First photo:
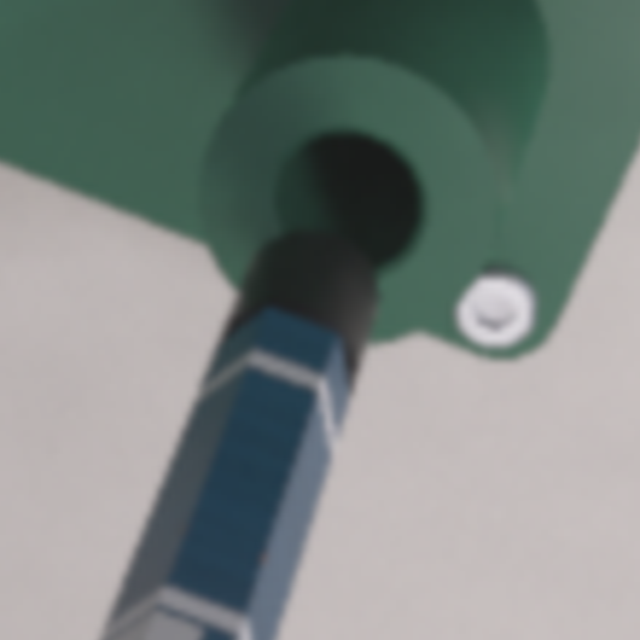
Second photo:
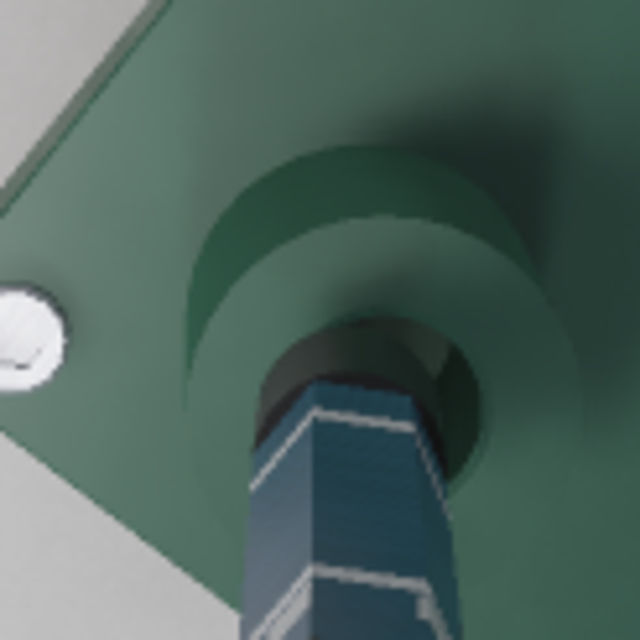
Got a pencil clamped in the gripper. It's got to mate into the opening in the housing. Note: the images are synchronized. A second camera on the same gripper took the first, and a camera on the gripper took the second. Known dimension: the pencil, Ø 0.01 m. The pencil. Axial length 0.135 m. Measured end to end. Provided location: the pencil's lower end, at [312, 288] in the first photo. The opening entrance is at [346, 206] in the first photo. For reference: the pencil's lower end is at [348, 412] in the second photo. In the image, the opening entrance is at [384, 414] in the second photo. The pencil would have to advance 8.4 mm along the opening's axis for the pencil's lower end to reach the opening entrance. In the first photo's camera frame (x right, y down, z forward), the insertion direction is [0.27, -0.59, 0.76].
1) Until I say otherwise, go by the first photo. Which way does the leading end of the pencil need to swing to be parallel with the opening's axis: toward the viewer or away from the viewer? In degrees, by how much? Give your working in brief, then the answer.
Leading end at [312, 288]
30 mm back along its center line: [241, 491]
If it were straight, that would be at [225, 480]
The difference has a component of 3.3 px away from the viewer
At about 13.79 px/mm, that's 3.3 / 13.79 = 0.2 mm
Its rear end leans asin(0.2 / 30) = 0° that way
So: 0 degrees

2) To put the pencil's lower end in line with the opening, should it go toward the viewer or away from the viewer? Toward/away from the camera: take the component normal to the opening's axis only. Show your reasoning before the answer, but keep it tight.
Leading end at [312, 288], opening at [346, 206]
Gap along the axis ≈ 8.4 mm
Pushed straight in, it lands at [334, 241]
Its miss has a component of 37.4 px away from the viewer
Scale that way ≈ 12.82 px/mm
Offset = 37.4 / 12.82 = 2.9 mm
So: toward

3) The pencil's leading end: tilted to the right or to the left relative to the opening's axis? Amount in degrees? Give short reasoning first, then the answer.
Leading end at [312, 288]
30 mm back along its center line: [241, 491]
If it were straight, that would be at [225, 480]
The difference has a component of 19.2 px to the right
At about 15.63 px/mm, that's 19.2 / 15.63 = 1.2 mm
Its rear end leans asin(1.2 / 30) = 2° that way, so its leading end points to the left
So: left, 2 degrees
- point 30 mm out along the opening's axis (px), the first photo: [264, 384]
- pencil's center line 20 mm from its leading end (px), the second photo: [350, 500]
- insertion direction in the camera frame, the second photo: [-0.07, -0.24, 0.97]
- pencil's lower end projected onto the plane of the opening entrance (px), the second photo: [342, 383]

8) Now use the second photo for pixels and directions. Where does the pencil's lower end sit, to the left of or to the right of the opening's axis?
left

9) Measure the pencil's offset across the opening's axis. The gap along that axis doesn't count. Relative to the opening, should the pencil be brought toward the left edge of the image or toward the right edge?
It should be brought toward the right edge.

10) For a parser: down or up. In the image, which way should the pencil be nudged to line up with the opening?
down
